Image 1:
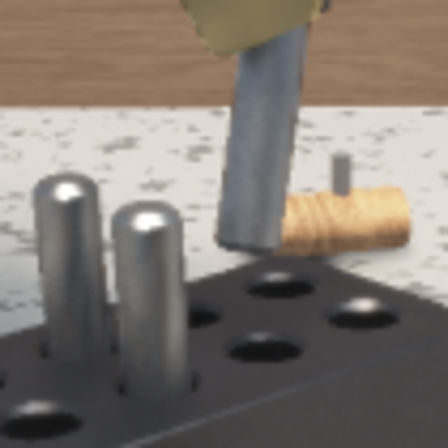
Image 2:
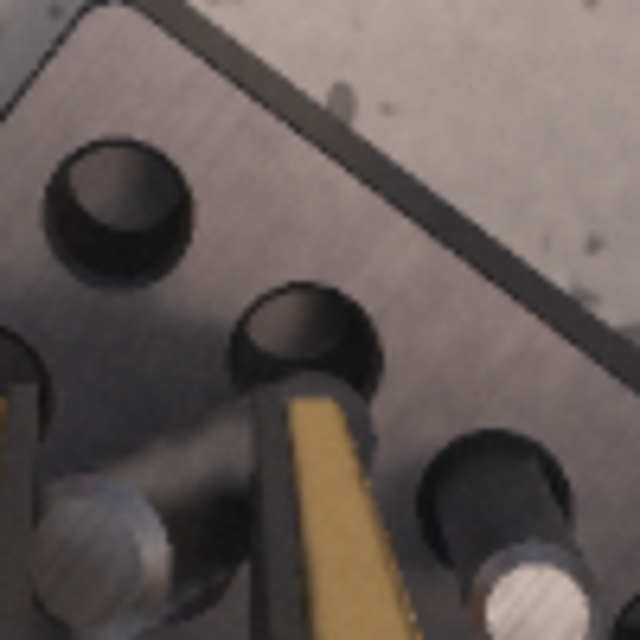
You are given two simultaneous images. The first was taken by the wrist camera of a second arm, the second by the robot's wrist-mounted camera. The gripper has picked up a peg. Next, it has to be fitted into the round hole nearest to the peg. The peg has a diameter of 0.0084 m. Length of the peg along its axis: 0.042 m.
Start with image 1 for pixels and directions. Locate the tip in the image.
(245, 253)
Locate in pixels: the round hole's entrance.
(265, 347)
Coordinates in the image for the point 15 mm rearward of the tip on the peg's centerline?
(262, 132)
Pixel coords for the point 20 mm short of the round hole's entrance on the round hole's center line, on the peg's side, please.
(259, 195)
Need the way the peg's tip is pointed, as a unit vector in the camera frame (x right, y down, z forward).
[-0.14, 0.97, 0.18]
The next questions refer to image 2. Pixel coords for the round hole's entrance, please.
(305, 359)
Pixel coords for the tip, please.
(319, 433)
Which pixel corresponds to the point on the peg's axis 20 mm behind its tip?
(225, 486)
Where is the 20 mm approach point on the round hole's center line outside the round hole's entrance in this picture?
(317, 435)
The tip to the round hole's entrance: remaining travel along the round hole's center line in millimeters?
13 mm
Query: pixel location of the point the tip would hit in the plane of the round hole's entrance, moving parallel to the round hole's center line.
(311, 386)
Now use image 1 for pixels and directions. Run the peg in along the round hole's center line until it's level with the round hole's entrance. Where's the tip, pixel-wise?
(249, 347)
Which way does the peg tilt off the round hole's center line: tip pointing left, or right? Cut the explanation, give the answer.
left
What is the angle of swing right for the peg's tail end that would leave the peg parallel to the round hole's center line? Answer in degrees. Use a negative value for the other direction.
-10
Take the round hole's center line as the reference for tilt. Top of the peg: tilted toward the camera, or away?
Away
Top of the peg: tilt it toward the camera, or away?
Toward
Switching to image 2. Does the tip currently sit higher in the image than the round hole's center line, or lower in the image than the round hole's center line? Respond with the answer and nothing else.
lower
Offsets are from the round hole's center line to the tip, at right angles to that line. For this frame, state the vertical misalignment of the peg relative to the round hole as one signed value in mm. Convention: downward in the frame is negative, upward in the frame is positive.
-2 mm
